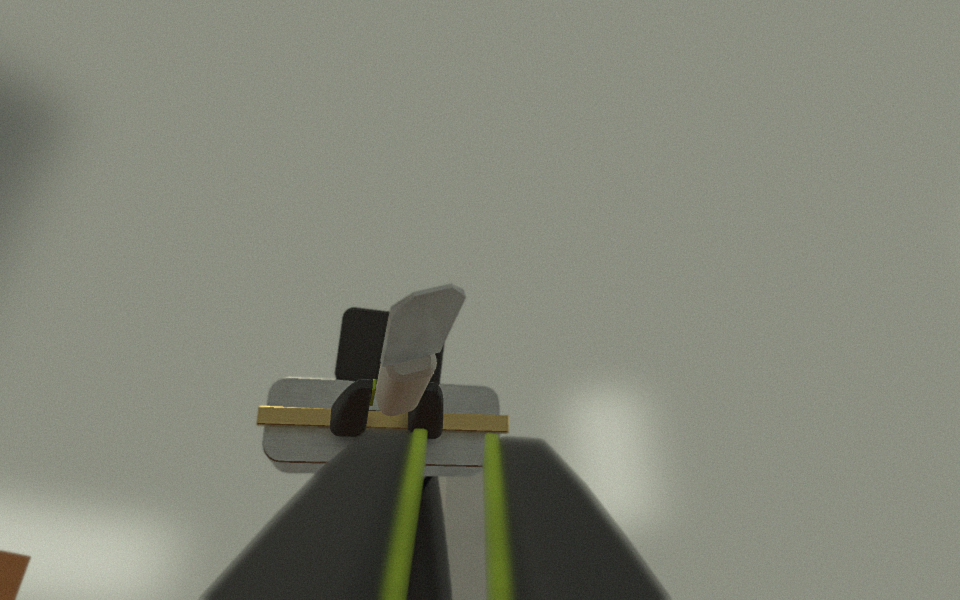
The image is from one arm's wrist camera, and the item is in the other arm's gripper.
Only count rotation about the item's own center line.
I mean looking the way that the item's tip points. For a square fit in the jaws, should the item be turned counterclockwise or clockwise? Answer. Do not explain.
Counterclockwise
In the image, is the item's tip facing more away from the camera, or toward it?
Toward
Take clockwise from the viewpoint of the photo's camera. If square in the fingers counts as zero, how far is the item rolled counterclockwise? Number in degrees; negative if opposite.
18
